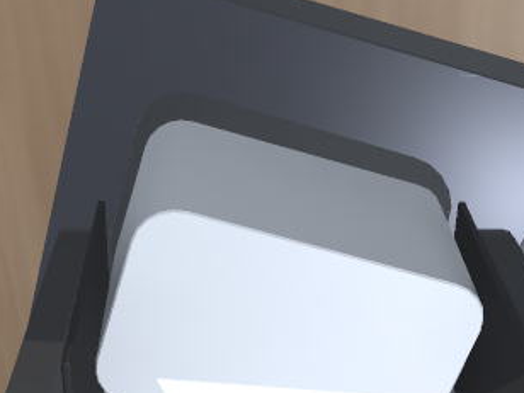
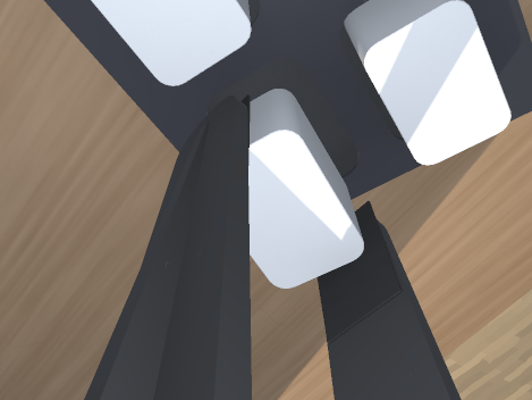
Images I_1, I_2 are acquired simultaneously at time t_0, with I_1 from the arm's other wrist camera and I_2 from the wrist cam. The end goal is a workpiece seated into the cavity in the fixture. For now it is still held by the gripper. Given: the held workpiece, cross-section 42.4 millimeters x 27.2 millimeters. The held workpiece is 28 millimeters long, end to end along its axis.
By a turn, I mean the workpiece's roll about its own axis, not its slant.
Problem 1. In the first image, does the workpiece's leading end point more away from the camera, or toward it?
Away
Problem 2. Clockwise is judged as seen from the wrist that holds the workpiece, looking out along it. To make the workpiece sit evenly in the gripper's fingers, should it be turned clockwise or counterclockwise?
Counterclockwise
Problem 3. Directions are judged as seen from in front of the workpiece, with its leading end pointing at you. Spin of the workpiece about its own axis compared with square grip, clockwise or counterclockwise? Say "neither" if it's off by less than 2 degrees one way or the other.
Counterclockwise
